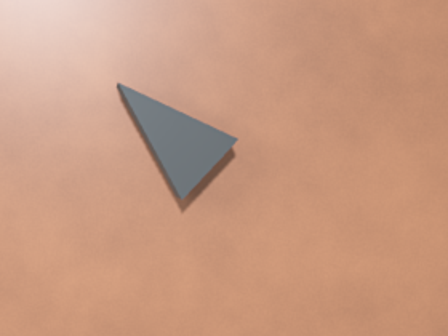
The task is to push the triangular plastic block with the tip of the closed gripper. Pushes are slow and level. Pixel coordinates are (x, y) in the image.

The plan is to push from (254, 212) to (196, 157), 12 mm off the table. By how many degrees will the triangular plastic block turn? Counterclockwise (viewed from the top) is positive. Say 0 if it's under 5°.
0
